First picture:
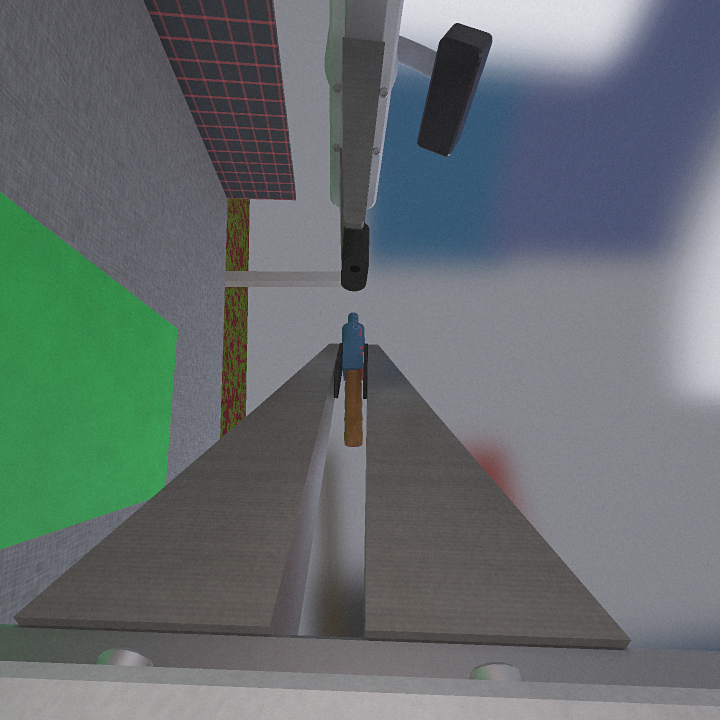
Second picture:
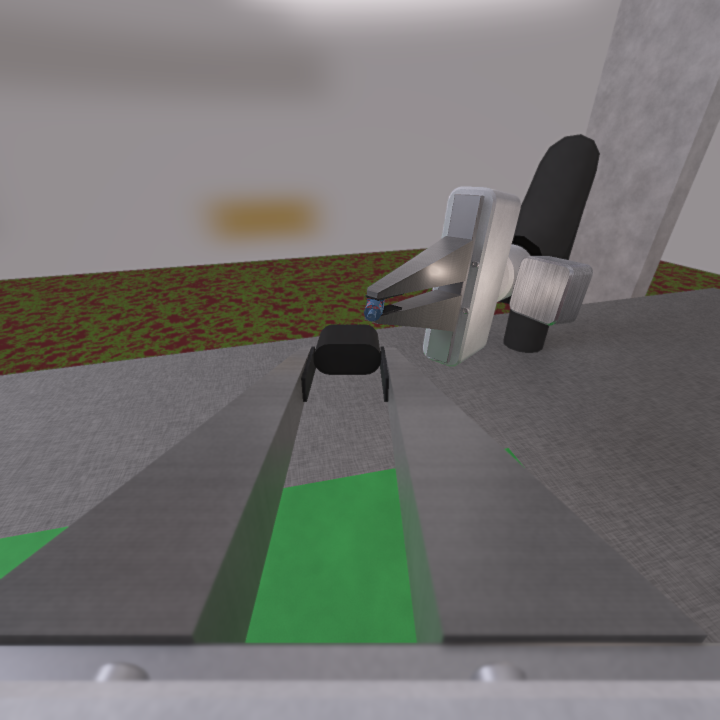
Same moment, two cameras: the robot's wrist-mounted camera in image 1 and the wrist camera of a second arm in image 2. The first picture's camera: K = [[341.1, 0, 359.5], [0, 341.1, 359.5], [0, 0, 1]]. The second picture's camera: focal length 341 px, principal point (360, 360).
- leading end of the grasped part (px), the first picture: (353, 315)
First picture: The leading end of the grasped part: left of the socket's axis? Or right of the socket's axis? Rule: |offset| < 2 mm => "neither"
neither
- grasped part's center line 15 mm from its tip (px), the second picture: (374, 308)
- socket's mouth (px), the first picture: (354, 268)
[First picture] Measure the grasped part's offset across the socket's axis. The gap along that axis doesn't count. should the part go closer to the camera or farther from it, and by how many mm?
farther from the camera, 5.3 mm
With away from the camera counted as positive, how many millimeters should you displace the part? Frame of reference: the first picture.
5.3 mm
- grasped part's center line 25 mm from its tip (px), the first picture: (353, 368)
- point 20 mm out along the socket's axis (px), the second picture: (360, 322)
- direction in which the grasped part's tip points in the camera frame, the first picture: [-0.01, -0.83, 0.55]
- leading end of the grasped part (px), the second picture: (371, 317)
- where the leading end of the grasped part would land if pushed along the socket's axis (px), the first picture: (355, 260)
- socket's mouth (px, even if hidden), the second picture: (360, 338)
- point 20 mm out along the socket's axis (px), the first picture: (353, 306)
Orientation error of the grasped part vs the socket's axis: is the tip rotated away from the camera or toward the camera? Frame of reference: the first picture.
away
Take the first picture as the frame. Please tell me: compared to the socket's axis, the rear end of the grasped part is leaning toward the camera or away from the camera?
toward
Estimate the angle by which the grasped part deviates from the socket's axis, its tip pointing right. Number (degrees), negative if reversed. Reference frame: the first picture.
-2.0
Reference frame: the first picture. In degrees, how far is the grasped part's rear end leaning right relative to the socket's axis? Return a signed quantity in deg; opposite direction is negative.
+2.0
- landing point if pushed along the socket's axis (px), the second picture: (373, 338)
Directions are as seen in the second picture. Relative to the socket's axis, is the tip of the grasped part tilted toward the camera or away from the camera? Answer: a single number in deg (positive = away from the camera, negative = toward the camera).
+1.3
